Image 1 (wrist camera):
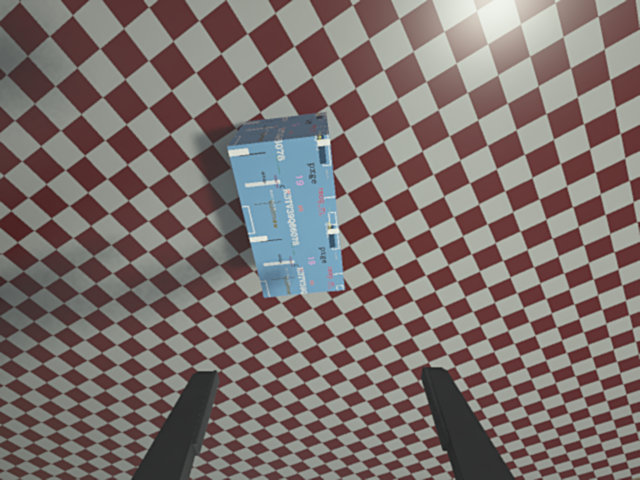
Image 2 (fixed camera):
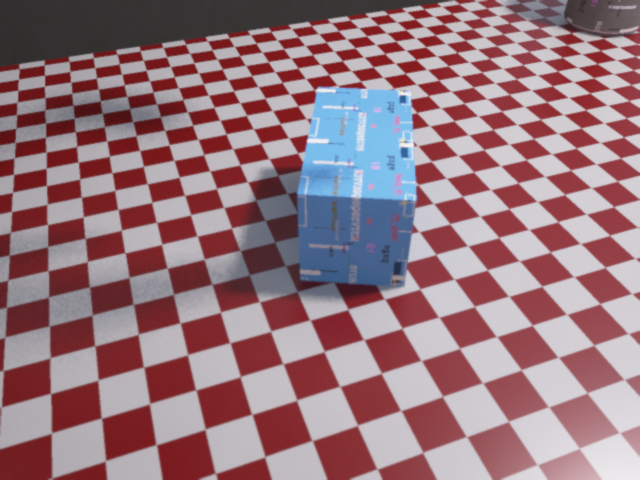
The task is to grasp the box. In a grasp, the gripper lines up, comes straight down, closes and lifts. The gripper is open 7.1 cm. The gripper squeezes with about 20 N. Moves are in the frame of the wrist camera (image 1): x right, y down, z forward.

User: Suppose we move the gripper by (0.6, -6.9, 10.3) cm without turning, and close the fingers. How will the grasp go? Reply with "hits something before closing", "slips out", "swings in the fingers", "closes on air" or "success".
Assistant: hits something before closing

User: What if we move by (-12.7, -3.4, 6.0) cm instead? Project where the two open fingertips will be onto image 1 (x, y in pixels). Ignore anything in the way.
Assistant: (4, 265) and (142, 263)
